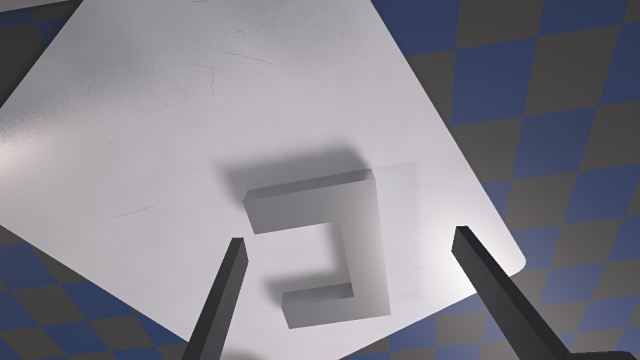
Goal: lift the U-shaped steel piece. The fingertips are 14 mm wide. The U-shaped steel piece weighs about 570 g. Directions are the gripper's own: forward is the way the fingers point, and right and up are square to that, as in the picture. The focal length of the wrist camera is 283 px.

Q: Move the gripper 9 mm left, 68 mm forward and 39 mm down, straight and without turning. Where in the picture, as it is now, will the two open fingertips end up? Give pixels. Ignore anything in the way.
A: [264, 228] and [390, 221]

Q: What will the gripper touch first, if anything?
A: The U-shaped steel piece
